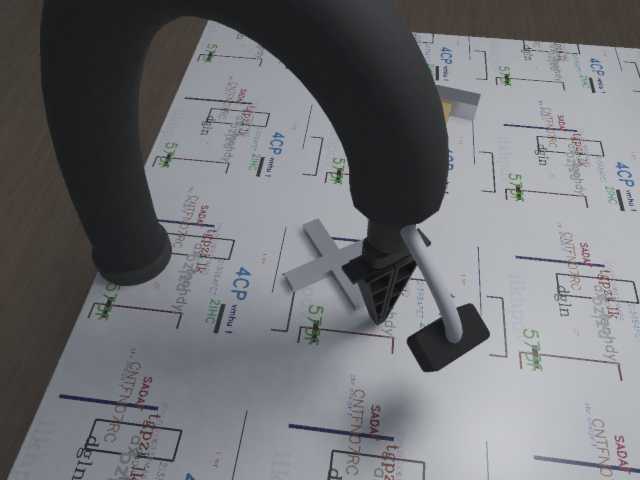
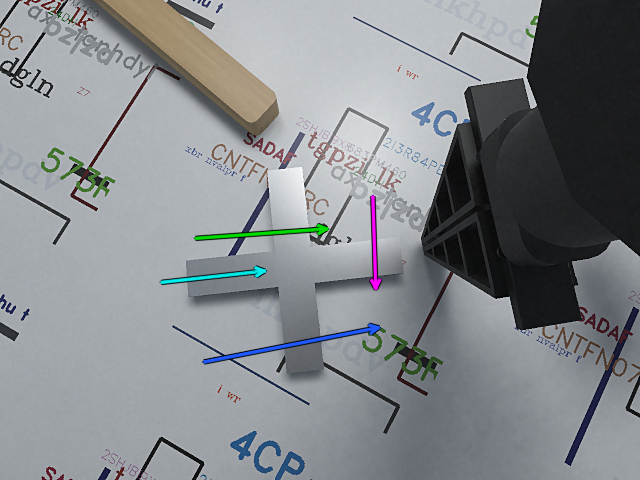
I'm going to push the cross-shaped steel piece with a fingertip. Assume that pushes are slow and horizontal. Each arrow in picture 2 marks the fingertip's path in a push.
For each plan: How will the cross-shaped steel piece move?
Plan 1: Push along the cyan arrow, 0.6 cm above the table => It slides along with almost no turn.
